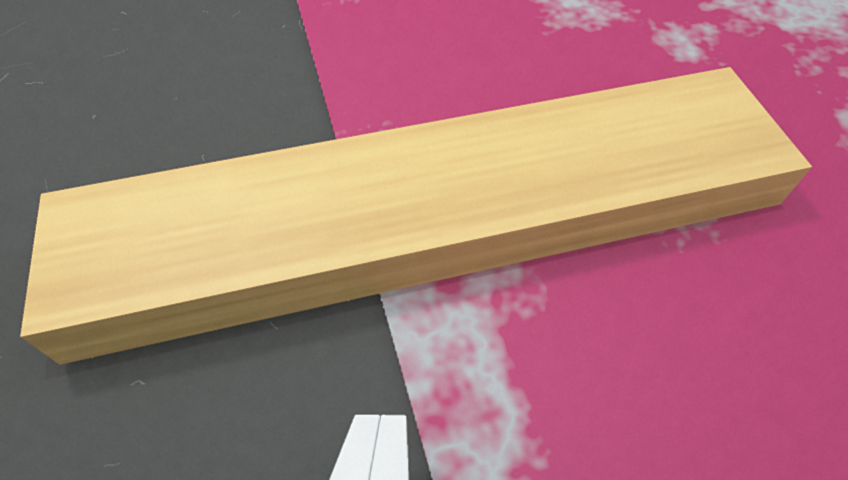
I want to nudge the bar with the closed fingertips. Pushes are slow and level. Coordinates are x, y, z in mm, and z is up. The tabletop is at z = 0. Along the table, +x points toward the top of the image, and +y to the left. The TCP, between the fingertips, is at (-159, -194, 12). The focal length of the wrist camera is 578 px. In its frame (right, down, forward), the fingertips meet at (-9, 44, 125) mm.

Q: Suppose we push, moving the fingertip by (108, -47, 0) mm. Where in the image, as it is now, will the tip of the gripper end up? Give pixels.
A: (540, 97)

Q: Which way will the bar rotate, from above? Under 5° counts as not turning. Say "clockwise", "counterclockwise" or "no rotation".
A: counterclockwise

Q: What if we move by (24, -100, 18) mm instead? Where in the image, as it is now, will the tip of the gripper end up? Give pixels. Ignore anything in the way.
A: (846, 305)

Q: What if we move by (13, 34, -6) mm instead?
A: (241, 394)
